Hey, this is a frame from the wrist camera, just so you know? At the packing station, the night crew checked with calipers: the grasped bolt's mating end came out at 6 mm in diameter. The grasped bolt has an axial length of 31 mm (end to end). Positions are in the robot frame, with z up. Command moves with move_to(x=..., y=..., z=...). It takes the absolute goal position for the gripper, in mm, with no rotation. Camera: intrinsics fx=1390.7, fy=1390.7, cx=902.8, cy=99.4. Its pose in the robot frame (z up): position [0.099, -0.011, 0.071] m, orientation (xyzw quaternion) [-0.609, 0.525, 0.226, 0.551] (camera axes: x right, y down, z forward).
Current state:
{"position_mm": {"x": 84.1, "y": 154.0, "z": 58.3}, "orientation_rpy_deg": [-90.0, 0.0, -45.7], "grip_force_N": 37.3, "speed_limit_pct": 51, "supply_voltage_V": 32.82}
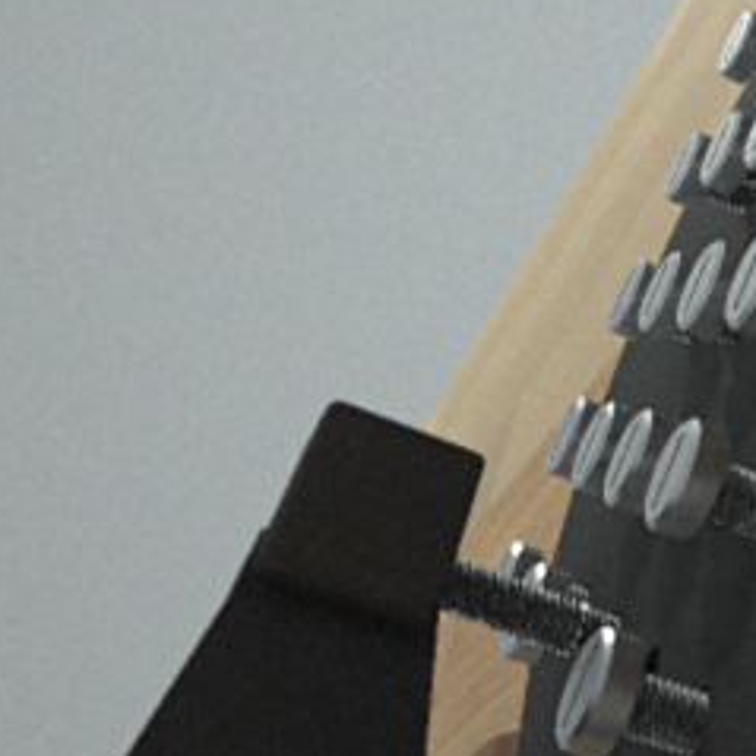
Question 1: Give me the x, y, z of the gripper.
{"x": 84.1, "y": 154.0, "z": 58.3}
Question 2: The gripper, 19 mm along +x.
move_to(x=103.1, y=154.0, z=58.3)
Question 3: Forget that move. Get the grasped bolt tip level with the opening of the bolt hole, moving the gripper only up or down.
move_to(x=84.1, y=154.0, z=48.8)
